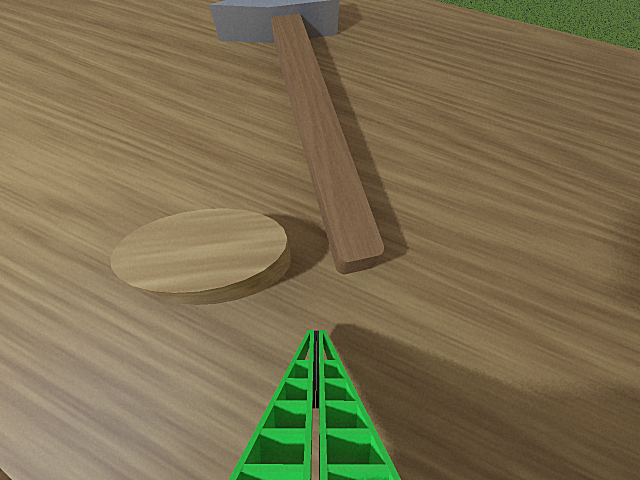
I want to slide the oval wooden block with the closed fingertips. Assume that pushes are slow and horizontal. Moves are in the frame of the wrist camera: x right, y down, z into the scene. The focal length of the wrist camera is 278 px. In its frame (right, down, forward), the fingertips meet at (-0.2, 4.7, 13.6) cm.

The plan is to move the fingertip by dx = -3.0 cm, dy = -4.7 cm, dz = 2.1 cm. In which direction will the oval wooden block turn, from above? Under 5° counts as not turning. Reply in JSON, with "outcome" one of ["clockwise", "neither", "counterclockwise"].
{"outcome": "counterclockwise"}
